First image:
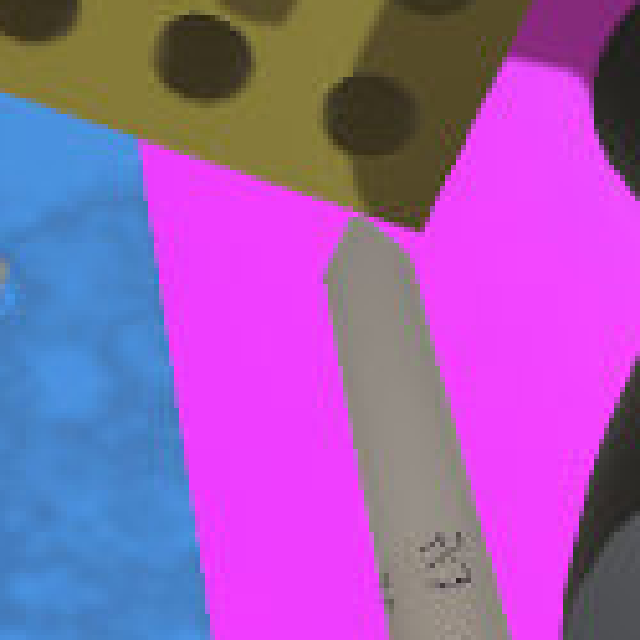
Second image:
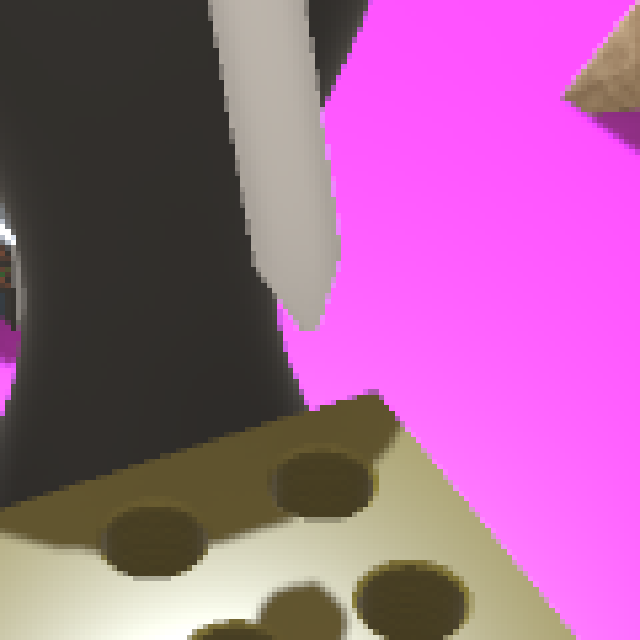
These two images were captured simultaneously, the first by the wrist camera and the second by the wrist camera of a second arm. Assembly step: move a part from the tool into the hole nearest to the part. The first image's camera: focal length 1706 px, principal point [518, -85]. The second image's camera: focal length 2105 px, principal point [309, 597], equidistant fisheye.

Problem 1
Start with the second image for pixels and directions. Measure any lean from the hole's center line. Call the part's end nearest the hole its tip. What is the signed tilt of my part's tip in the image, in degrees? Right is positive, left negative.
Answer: 9.3°

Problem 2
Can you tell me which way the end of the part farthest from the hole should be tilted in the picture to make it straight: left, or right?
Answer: Right

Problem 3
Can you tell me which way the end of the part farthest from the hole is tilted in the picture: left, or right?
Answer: Left

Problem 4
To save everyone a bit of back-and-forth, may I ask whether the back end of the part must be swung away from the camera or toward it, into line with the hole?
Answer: Toward

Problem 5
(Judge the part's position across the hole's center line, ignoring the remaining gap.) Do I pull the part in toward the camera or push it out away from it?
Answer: Push it out away from the camera, 1 mm.

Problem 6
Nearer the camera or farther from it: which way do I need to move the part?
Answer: Farther from it.

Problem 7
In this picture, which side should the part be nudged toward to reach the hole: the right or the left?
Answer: It should be nudged toward the right.

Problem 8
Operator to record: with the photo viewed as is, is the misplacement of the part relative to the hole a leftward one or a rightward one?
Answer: Leftward

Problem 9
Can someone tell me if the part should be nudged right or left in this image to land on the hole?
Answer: It should be nudged right.
